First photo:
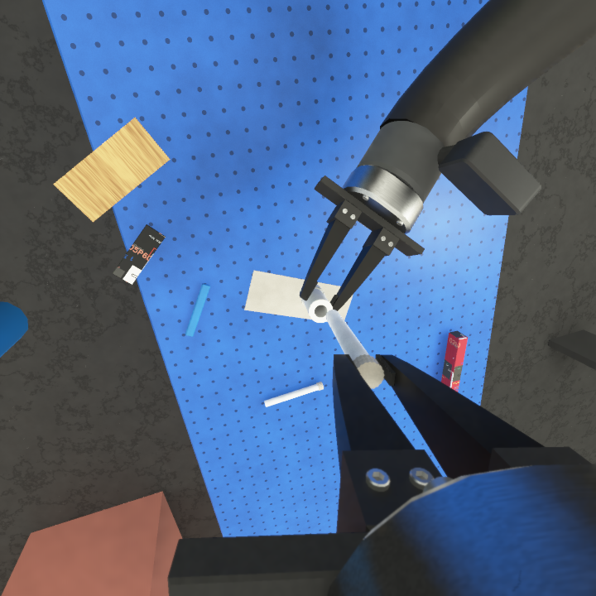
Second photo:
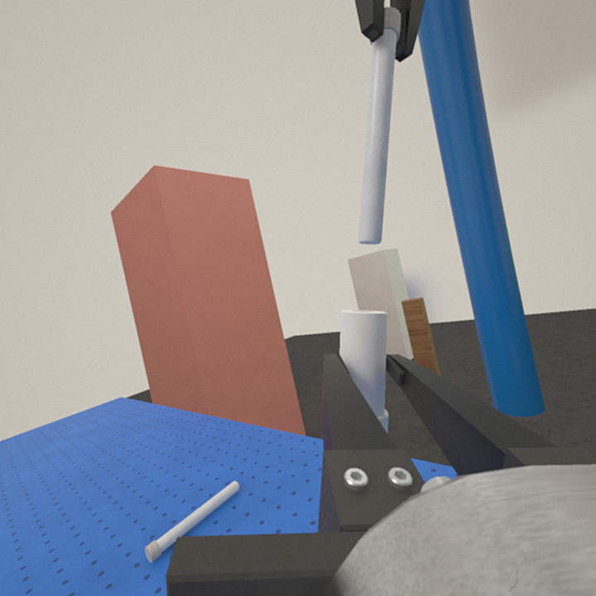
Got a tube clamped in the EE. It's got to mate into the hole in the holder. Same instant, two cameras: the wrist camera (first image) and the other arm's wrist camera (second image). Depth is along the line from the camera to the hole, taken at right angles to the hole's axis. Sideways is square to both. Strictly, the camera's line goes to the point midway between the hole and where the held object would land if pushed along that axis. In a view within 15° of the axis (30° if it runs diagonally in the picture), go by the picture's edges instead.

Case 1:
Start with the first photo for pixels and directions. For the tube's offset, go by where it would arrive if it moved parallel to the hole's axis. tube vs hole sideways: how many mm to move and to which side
5 mm, left
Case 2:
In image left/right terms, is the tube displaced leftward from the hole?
No
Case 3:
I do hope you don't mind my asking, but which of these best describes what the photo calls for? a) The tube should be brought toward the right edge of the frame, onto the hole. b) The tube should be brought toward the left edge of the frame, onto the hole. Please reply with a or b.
b
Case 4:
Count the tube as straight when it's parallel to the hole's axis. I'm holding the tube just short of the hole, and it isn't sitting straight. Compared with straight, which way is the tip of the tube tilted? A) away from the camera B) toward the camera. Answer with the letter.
A
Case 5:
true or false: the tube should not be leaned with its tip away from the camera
true
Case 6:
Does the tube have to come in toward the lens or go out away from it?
out
